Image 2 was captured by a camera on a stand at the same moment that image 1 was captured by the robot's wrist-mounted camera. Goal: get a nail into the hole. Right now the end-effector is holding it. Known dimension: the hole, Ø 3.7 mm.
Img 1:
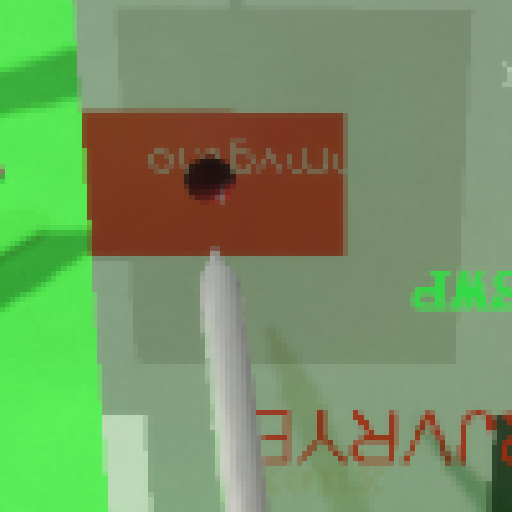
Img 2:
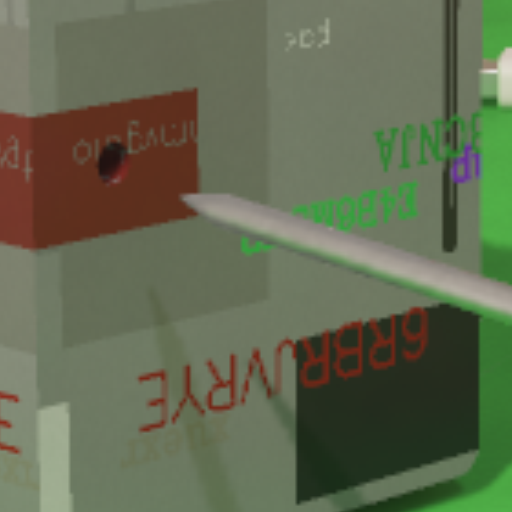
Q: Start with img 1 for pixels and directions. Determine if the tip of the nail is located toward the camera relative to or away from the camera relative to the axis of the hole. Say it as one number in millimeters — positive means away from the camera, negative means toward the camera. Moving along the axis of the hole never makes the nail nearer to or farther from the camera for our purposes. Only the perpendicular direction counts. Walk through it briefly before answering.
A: Img 1: tip at (215, 251), hole at (210, 180)
Img 2: tip at (182, 197), hole at (113, 163)
Let g be the gap along the axis, d the offset away from img 1's camera, and s the offset to the right in img 1
s ≈ 0.9 mm
In img 1 it looks 4.9 mm out along the axis: 0.41 g + 0.91 d - 0.01 s = 4.9
In img 2 it looks 6.2 mm out along the axis: 0.69 g + 0.11 d + 0.72 s = 6.2
Solving: g = 7.7 mm, d = 1.9 mm
Final answer: 1.9
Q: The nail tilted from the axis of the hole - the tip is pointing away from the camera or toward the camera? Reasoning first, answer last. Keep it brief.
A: If it were straight, the nail would be seen about 26° from end-on
It's seen about 34° from end-on
Its tail end leans 34 - 26 = 8° away from the camera, so its tip points toward the camera
Final answer: Toward
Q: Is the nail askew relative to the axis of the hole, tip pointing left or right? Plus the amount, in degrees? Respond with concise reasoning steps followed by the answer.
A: Tip at (215, 251)
20 mm back along its center line: (235, 425)
If it were straight, that would be at (201, 390)
The difference has a component of 38.5 px right
At about 15.52 px/mm, that's 38.5 / 15.52 = 2.5 mm
Its tail end leans asin(2.5 / 20) = 7° that way, so its tip points left
Final answer: Left, 7°
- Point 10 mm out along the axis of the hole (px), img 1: (203, 239)
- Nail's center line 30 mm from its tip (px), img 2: (472, 292)
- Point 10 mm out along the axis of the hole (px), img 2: (194, 178)
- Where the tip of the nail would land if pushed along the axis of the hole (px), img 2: (119, 185)
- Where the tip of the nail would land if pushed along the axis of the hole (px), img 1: (219, 205)
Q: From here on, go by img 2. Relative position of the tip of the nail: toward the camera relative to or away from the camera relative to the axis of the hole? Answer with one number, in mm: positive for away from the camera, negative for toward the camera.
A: 1.2
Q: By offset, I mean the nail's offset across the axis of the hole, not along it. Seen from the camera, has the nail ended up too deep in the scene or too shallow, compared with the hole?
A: Too deep
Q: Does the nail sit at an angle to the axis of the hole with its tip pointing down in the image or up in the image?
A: Up
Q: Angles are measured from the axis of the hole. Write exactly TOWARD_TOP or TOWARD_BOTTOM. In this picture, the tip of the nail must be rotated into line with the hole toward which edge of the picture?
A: TOWARD_BOTTOM
